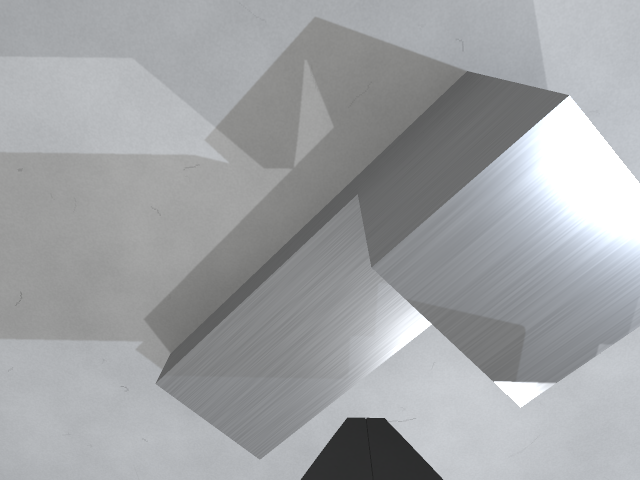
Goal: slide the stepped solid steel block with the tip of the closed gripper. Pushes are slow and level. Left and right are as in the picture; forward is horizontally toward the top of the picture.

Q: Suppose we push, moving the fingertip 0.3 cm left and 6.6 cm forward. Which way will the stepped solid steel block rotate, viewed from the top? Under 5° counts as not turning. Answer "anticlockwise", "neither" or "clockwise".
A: clockwise
